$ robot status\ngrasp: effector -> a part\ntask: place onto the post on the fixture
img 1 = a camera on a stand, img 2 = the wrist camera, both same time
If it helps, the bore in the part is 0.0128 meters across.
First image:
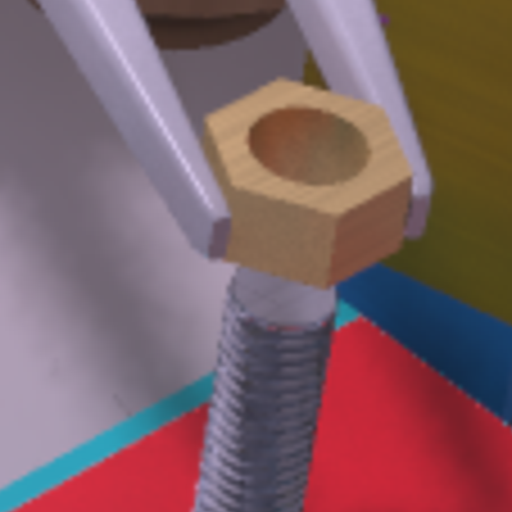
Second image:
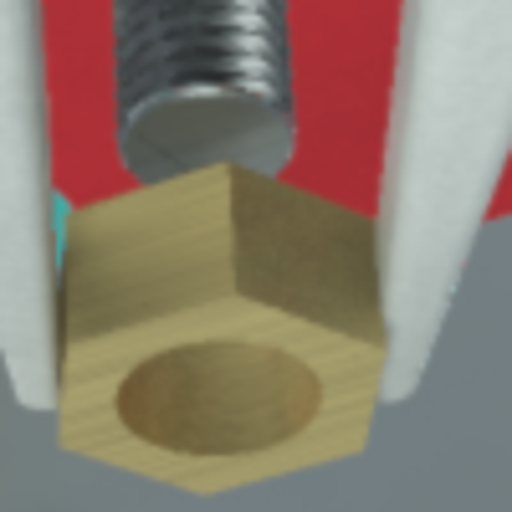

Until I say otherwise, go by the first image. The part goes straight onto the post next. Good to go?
Yes. It's lined up and straight, so push it straight on.
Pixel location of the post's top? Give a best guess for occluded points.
(284, 290)
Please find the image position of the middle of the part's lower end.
(296, 221)
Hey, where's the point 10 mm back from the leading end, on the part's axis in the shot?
(308, 147)
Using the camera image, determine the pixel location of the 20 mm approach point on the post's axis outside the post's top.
(308, 142)
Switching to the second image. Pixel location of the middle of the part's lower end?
(213, 266)
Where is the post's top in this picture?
(206, 148)
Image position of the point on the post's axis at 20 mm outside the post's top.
(218, 403)
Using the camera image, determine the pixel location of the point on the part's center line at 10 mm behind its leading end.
(219, 397)
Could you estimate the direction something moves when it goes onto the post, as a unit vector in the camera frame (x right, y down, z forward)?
[-0.02, -0.83, 0.56]
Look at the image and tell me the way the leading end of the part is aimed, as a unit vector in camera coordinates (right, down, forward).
[-0.02, -0.83, 0.56]
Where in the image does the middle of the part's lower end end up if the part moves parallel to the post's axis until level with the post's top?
(207, 149)
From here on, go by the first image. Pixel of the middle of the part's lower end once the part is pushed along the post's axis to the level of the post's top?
(285, 291)
